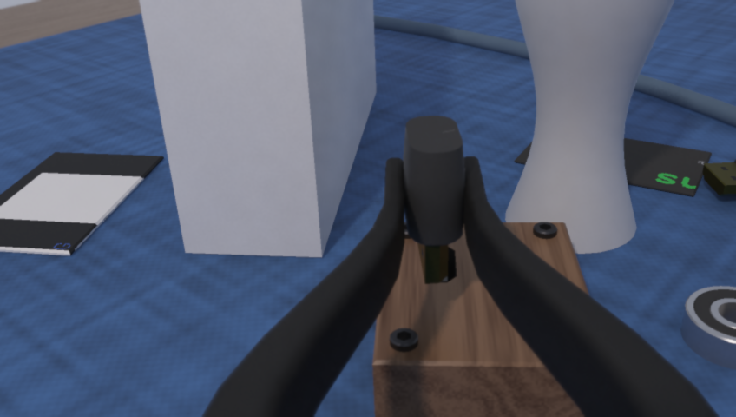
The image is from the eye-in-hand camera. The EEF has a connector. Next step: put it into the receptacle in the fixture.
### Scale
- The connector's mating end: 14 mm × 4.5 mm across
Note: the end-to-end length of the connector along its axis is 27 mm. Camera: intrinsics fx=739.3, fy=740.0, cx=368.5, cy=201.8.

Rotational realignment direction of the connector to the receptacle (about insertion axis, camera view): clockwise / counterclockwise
clockwise
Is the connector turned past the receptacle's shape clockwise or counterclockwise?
counterclockwise
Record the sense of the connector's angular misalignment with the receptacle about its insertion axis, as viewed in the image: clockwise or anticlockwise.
anticlockwise
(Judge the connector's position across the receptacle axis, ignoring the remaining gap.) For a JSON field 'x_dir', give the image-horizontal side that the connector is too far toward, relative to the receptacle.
left
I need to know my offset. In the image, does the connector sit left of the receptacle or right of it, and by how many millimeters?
Left of it, 2.2 mm
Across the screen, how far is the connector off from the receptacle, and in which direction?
2.2 mm to the left
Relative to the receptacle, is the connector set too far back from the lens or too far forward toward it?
Too far forward toward the lens, 14.8 mm.
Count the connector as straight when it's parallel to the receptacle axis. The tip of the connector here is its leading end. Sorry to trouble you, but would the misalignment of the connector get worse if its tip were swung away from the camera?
Yes
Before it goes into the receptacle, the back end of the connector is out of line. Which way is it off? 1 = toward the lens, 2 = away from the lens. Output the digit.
1
